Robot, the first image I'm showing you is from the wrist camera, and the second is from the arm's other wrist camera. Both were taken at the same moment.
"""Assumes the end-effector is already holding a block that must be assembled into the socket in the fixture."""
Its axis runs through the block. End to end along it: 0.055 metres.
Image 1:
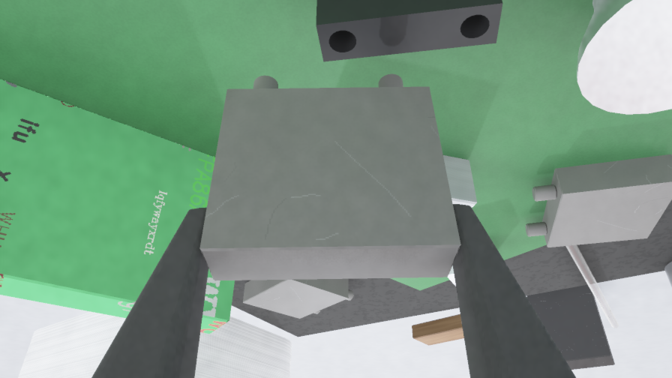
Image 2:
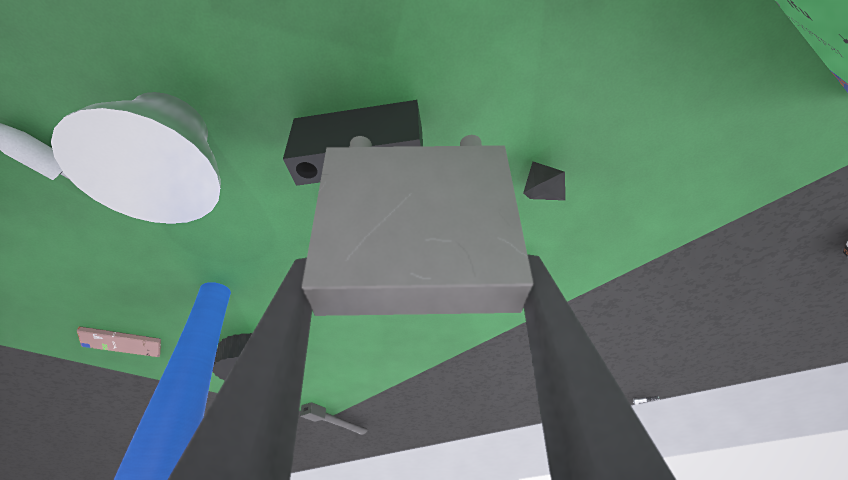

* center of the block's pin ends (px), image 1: x=328, y=82
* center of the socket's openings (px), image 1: x=407, y=34
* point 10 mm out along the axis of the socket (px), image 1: x=410, y=61
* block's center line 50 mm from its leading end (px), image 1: x=330, y=245
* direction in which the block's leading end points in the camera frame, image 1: [-0.01, -0.80, 0.60]
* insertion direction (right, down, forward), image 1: [0.01, -0.83, 0.56]
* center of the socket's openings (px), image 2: x=355, y=163
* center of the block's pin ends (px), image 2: x=415, y=142
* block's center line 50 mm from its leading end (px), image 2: x=417, y=284
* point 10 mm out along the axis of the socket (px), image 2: x=353, y=184
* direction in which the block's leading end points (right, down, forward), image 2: [-0.01, -0.80, 0.60]
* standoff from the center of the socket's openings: 0.0052 m
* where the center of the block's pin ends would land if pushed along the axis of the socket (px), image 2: x=415, y=132
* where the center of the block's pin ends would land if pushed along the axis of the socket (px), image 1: x=328, y=69

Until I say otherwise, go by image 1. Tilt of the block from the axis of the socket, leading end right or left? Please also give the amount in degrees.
left, 2°

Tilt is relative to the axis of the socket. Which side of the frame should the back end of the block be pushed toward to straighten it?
Left

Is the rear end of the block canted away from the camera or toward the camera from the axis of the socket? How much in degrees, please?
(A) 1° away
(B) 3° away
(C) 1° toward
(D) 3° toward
D

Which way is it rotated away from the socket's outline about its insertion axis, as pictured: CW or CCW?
CW

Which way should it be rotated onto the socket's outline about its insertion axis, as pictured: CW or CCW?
CCW

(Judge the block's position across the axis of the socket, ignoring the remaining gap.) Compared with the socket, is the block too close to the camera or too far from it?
Too far

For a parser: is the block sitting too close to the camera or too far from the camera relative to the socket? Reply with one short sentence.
It is too far from the camera.

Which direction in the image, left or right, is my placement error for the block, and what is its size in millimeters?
Left, 21.2 mm

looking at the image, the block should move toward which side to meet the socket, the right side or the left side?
the right side
